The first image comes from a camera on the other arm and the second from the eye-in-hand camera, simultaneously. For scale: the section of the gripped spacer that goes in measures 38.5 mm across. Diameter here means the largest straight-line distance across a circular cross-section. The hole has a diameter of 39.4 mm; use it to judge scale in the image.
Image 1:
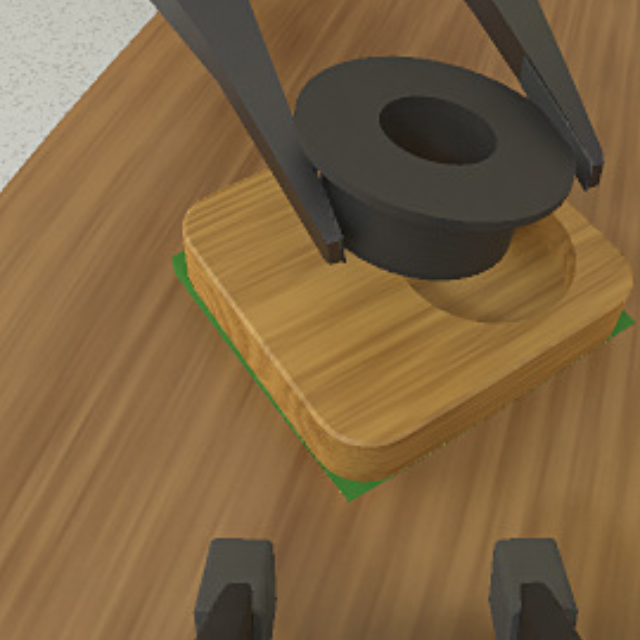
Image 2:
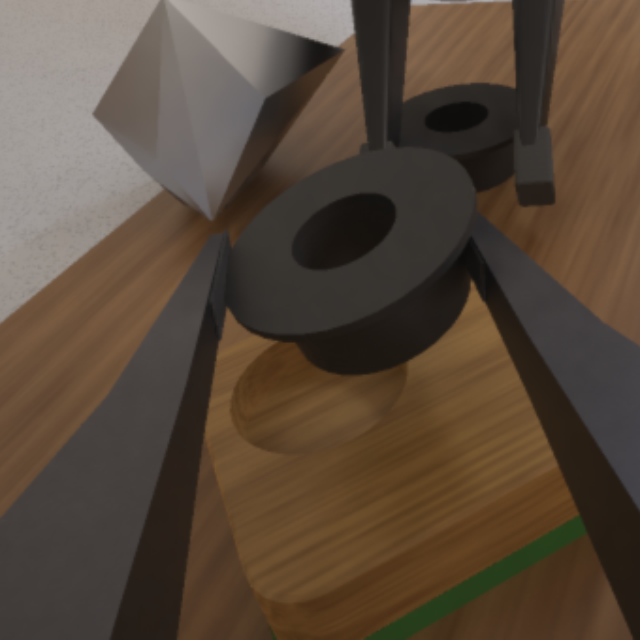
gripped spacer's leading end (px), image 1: x=415, y=211
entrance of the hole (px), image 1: x=485, y=248
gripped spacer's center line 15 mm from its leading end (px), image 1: x=433, y=148
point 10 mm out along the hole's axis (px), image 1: x=493, y=216
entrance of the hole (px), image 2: x=318, y=381
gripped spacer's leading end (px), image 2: x=380, y=299
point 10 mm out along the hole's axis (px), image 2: x=305, y=345
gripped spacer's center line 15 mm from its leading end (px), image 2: x=351, y=245
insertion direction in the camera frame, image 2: [0.24, 0.87, 0.44]
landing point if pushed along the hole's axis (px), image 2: x=397, y=360
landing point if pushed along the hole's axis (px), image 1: x=407, y=266
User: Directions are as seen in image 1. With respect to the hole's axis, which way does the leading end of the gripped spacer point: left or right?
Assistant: left
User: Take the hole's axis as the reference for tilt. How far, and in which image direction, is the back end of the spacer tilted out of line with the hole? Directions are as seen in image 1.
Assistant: 6° to the right
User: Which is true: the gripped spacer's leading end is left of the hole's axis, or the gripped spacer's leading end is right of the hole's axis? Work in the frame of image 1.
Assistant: left
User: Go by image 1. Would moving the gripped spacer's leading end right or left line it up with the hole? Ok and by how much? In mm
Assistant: right, 15 mm
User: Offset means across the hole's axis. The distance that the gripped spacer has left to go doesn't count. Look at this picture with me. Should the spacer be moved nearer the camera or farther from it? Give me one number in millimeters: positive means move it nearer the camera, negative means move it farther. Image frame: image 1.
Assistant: -9 mm
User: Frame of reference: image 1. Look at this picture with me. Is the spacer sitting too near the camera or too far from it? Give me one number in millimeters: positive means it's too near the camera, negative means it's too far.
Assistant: +9 mm
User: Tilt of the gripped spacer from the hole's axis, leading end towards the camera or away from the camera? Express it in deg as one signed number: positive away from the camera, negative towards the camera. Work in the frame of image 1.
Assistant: -9
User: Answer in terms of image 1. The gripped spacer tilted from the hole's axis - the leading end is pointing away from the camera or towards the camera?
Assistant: towards
